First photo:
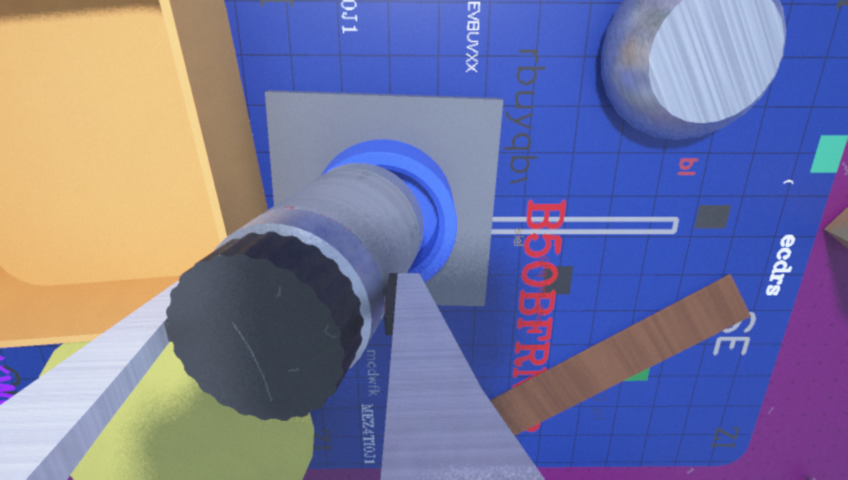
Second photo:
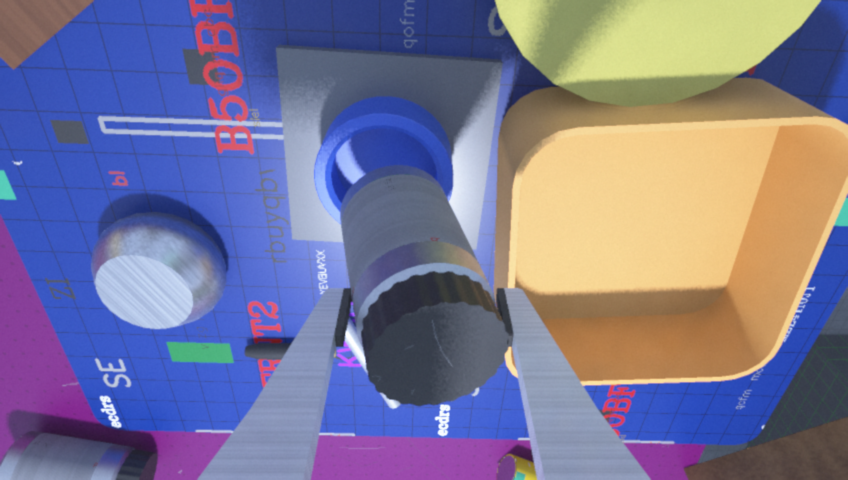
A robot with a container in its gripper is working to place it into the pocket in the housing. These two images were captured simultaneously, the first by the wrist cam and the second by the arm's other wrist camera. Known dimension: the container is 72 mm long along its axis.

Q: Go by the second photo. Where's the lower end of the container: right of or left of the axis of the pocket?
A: Right
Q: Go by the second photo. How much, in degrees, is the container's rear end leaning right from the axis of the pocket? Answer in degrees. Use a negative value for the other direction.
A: 12.3
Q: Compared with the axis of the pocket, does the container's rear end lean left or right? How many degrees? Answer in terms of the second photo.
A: 12.3° right
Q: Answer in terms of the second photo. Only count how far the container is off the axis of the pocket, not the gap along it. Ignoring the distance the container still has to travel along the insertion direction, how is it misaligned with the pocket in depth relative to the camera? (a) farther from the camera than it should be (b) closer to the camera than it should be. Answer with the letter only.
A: a
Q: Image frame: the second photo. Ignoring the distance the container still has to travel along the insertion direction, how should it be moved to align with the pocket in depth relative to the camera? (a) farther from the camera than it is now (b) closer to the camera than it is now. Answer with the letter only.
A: b
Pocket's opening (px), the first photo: (380, 227)
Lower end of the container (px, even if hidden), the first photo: (365, 221)
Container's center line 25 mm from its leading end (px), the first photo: (338, 251)
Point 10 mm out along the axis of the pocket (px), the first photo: (379, 238)
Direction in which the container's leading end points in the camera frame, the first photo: [0.20, -0.36, 0.91]
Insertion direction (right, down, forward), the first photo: [-0.01, -0.39, 0.92]
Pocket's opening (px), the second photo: (384, 181)
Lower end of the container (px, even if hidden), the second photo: (393, 211)
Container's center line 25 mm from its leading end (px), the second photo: (405, 250)
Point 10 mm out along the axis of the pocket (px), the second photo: (382, 194)
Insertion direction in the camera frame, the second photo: [0.00, -0.54, 0.84]
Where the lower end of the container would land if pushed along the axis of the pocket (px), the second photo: (395, 196)
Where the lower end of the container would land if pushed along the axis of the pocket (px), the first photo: (368, 210)
